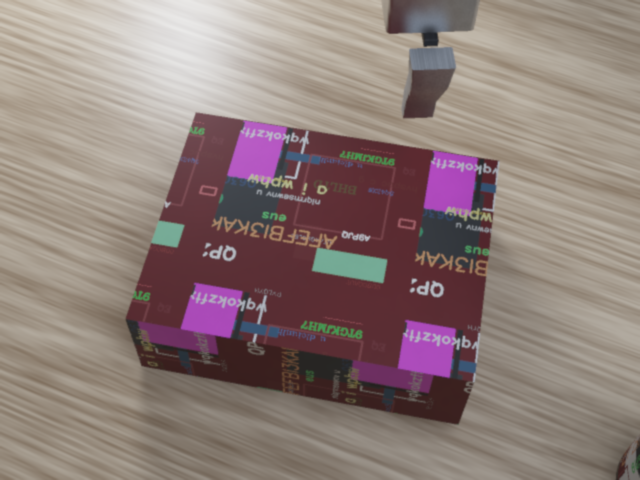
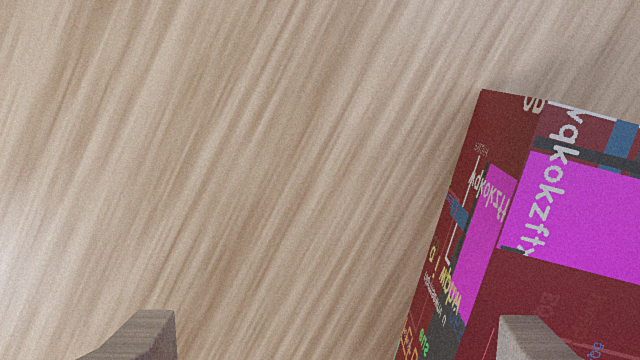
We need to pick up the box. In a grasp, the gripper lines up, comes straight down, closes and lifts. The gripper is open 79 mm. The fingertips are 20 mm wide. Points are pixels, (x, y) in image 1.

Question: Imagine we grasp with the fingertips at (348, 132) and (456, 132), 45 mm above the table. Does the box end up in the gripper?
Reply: No.
